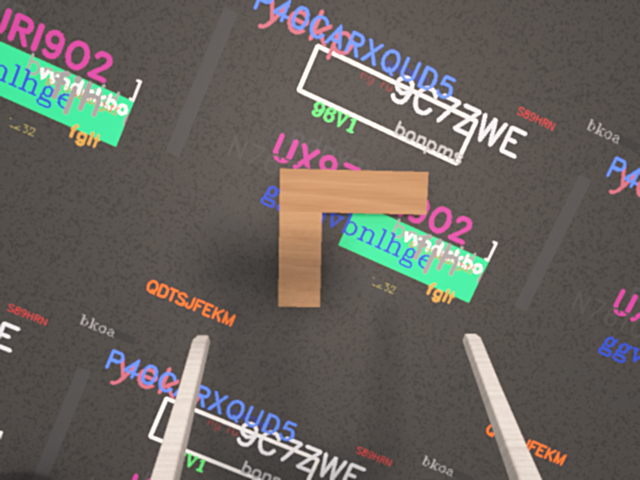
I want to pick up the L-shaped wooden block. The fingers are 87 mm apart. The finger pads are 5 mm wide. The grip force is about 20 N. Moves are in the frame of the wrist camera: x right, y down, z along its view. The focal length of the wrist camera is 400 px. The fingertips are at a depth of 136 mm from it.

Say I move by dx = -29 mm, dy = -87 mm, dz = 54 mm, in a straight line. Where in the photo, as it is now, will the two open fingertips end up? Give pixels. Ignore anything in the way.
(180, 127) and (362, 128)

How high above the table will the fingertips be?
63 mm

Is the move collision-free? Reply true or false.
true

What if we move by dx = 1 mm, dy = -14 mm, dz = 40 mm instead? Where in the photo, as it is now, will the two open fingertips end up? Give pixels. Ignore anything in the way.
(237, 283) and (434, 283)

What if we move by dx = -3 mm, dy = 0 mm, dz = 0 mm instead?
(200, 339) and (455, 337)
